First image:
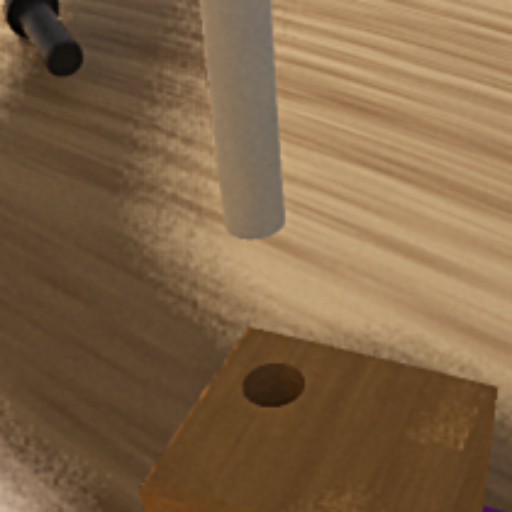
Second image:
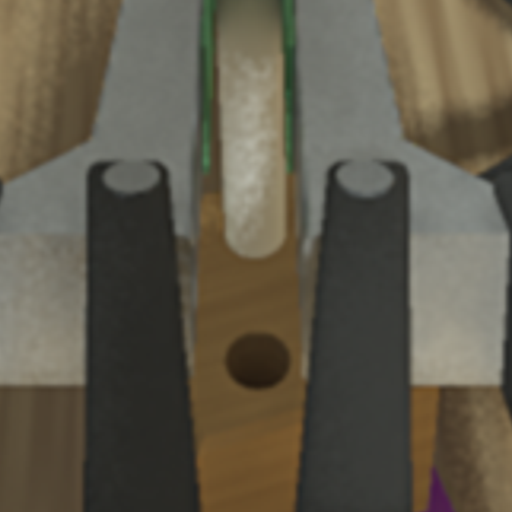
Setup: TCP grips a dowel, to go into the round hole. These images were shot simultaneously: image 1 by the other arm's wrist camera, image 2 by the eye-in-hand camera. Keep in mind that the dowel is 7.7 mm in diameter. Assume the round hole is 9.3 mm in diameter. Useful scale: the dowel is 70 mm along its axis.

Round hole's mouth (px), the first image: (273, 384)
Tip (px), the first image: (255, 222)
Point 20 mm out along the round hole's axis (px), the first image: (260, 276)
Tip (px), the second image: (255, 232)
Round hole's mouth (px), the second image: (257, 360)
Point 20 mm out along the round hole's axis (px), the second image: (257, 271)
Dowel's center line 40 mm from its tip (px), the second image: (249, 17)
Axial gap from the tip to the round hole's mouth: 28.4 mm
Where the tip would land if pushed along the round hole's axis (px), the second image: (256, 361)
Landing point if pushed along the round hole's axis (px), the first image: (273, 383)
